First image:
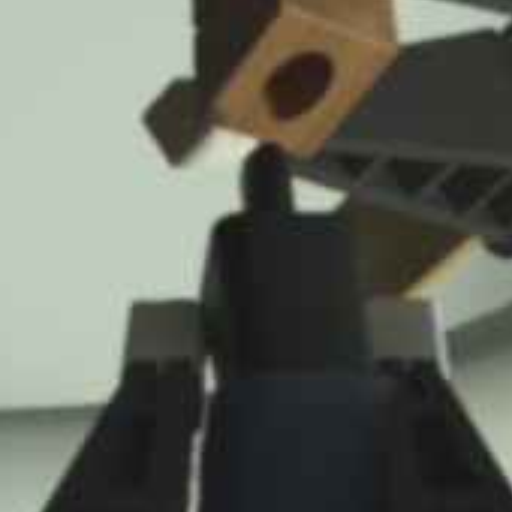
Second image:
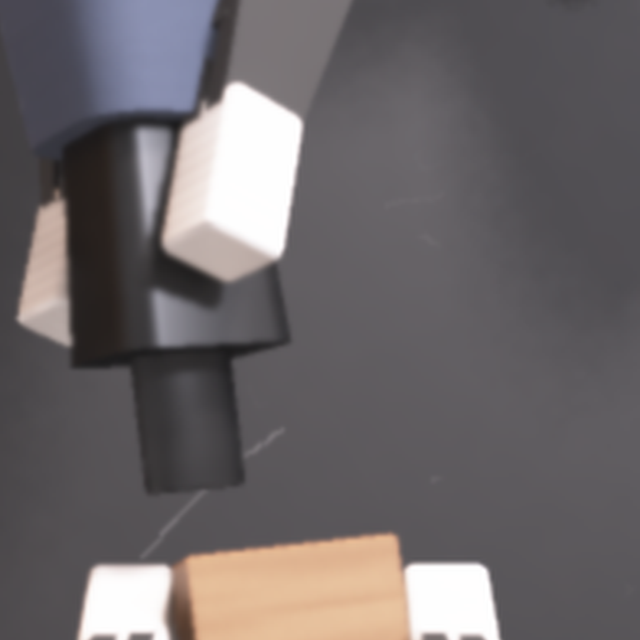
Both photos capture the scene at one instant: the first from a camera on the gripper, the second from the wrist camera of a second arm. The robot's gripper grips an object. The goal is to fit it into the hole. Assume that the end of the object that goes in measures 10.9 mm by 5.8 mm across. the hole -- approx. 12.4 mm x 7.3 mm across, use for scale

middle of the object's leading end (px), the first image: (263, 171)
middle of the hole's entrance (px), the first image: (295, 87)
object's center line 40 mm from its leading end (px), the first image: (304, 474)
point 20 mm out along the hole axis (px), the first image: (307, 223)
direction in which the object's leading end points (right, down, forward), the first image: [-0.12, -0.84, 0.53]
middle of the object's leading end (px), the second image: (196, 489)
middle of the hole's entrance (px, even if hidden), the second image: (278, 550)
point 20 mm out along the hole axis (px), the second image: (254, 349)
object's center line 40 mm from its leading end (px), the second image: (148, 78)
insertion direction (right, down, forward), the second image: [0.12, 0.99, 0.01]
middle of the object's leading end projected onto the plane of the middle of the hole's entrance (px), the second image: (204, 559)
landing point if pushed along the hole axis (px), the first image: (260, 126)
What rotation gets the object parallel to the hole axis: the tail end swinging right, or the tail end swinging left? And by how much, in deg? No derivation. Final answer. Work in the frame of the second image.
0 degrees
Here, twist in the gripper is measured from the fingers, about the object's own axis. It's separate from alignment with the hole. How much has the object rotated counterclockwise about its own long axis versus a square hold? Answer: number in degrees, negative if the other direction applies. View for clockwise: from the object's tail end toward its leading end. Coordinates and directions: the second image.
-9
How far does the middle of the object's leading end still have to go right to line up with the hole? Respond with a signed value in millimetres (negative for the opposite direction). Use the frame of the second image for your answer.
7.4
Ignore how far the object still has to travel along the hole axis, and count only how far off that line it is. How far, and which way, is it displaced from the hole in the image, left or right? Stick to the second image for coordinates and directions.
7.4 mm left
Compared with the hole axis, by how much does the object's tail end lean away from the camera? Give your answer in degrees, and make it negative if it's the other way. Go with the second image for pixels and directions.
-3
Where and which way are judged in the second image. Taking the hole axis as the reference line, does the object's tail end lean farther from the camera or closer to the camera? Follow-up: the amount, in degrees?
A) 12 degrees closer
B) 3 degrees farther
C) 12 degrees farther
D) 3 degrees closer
D
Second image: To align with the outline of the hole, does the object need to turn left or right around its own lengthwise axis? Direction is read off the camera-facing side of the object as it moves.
left
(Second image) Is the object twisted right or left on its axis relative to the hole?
right
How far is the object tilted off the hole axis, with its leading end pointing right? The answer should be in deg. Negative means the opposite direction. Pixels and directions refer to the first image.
-3
